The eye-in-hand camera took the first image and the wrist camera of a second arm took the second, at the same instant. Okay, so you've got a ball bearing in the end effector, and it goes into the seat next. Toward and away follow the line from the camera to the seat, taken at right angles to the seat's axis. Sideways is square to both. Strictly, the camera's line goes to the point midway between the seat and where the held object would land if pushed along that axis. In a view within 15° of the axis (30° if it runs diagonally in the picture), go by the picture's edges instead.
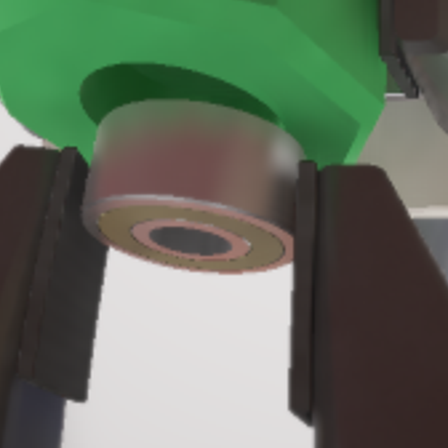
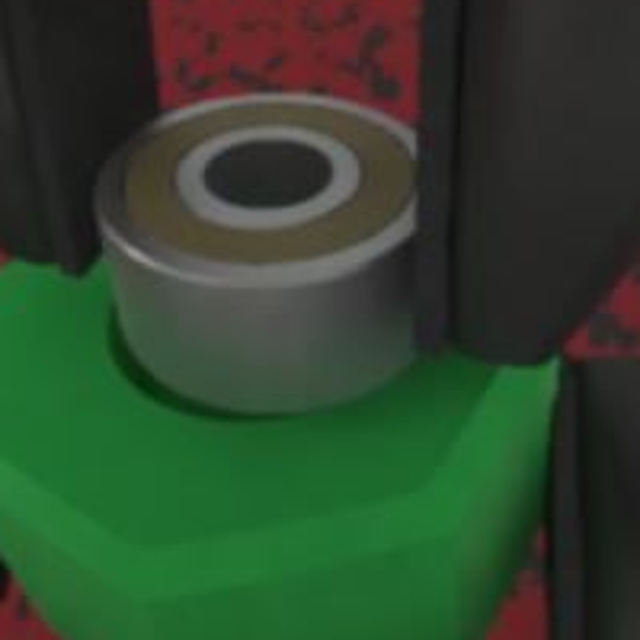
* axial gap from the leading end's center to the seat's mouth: 3.2 mm
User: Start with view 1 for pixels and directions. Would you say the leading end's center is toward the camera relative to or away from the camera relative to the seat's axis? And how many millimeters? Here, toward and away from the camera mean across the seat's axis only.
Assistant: away, 0.5 mm
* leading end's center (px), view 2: [278, 294]
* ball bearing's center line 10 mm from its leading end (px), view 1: [191, 228]
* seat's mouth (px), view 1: [181, 122]
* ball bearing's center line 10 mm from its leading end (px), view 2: [269, 190]
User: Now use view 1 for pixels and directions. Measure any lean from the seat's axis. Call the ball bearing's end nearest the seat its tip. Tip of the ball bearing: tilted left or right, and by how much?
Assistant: Left by 3.2°
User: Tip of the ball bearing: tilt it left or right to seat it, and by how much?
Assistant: Right by 3.2°
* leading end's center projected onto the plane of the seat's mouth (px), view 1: [205, 130]
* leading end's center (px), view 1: [201, 153]
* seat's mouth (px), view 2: [258, 307]
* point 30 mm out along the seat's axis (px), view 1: [134, 360]
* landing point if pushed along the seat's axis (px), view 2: [283, 324]
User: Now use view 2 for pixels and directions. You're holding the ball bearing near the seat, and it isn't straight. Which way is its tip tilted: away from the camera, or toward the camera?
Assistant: away
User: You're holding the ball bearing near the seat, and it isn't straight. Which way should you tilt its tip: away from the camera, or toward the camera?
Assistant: toward
